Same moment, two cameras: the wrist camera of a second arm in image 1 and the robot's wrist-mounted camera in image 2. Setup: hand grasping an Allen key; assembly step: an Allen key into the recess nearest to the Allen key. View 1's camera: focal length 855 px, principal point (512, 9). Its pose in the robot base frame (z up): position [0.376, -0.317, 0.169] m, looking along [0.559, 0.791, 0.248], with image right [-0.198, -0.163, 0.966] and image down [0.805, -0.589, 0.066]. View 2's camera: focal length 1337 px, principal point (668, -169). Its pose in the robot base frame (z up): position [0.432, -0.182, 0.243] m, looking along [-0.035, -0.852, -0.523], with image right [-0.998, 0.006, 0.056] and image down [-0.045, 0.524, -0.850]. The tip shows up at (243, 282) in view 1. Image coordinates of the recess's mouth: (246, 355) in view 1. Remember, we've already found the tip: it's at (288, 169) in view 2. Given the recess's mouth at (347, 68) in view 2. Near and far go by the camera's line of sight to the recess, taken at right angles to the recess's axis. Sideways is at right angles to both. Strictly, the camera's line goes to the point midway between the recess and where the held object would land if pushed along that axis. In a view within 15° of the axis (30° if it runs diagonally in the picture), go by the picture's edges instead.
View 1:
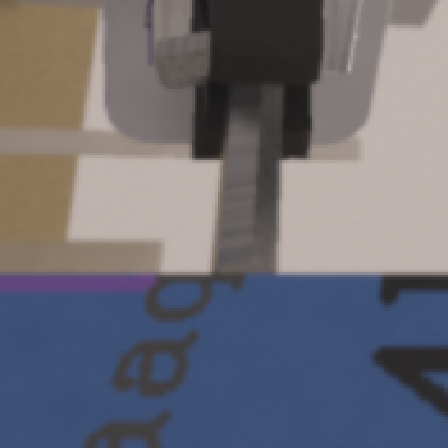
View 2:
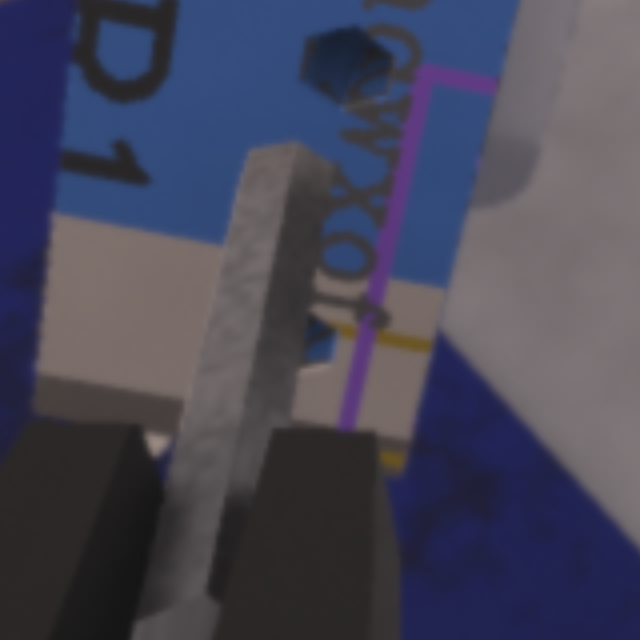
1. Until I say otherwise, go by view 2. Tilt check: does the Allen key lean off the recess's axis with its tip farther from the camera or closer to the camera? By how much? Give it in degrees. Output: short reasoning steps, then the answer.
Tip at (288, 169)
30 mm back along its center line: (206, 561)
If it were straight, that would be at (155, 495)
The difference has a component of 60.3 px farther from the camera
At about 12.77 px/mm, that's 60.3 / 12.77 = 4.7 mm
Its back end leans asin(4.7 / 30) = 9° that way, so its tip points closer to the camera
Answer: 9° closer
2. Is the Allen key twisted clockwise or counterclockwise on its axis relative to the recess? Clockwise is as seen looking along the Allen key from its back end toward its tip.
Clockwise
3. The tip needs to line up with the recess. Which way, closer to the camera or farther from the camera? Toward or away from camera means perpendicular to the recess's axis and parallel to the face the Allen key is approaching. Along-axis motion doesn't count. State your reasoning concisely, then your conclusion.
View 2: tip at (288, 169), recess at (347, 68)
View 1: tip at (243, 282), recess at (246, 355)
Let g be the gap along the axis, d the offset away from view 2's camera, and s the offset to the right in view 2
s ≈ -1.4 mm
In view 2 it looks 8.5 mm out along the axis: 0.56 g + 0.83 d + 0.01 s = 8.5
In view 1 it looks 6.9 mm out along the axis: 0.85 g - 0.25 d + 0.46 s = 6.9
Solving: g = 9.9 mm, d = 3.6 mm
Answer: Closer
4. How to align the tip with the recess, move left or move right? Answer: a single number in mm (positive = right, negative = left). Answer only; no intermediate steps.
1.4
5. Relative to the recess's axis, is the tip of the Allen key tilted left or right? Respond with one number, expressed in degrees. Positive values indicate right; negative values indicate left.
-8
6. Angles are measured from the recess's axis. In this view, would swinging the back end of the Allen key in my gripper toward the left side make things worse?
No
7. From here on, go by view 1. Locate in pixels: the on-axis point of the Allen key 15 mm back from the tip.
(250, 173)
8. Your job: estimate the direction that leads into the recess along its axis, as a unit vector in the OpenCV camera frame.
[0.00, 0.57, -0.82]
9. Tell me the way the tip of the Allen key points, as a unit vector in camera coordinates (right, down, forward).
[0.18, 0.65, -0.74]
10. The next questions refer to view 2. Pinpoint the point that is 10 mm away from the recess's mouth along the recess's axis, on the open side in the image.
(320, 139)
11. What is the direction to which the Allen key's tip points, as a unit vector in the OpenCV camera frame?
[-0.08, -0.55, 0.83]
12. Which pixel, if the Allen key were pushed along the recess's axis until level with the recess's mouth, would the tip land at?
(317, 96)
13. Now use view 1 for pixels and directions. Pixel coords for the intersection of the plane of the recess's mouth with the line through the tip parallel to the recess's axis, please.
(216, 367)
